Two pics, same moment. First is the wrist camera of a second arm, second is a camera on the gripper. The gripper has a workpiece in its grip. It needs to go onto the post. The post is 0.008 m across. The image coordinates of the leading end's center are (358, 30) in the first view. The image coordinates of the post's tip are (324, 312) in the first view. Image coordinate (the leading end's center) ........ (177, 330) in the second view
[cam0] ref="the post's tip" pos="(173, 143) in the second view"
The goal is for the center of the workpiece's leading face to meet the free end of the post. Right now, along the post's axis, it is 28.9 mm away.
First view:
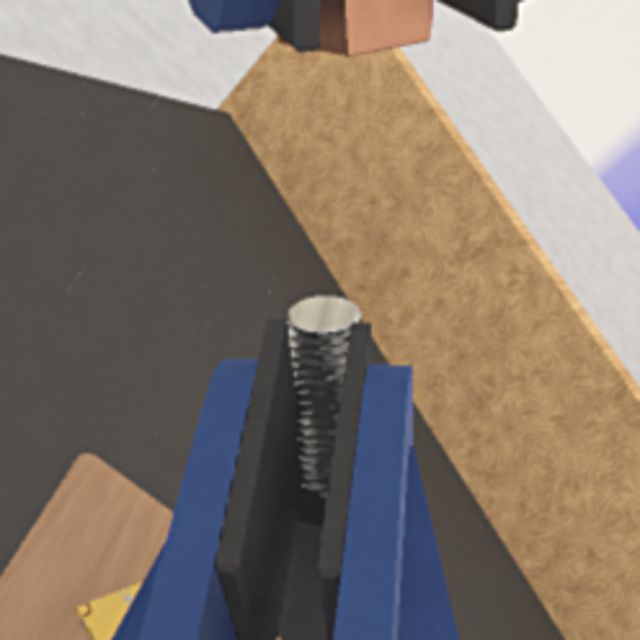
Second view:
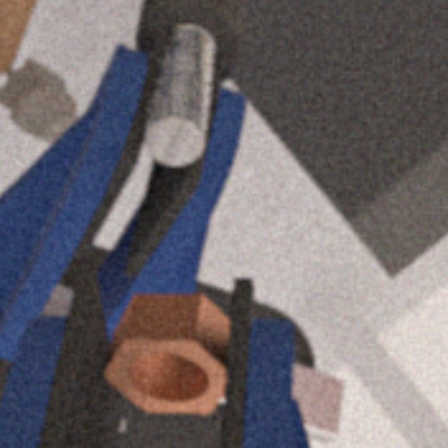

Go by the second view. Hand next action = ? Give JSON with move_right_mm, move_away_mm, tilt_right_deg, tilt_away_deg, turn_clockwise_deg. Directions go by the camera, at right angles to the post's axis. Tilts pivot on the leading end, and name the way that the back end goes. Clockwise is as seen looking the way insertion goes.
{"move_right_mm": -3.6, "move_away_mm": -3.3, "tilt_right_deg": 3, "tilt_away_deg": -3, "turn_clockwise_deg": 0}
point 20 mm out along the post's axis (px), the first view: (316, 123)
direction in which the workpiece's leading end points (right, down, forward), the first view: [0.04, 0.79, 0.62]
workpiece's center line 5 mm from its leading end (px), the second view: (171, 365)
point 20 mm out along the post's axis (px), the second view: (157, 250)
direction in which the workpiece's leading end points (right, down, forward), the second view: [0.11, -0.78, 0.62]
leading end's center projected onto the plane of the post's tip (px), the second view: (198, 167)
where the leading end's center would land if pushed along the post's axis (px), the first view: (363, 324)
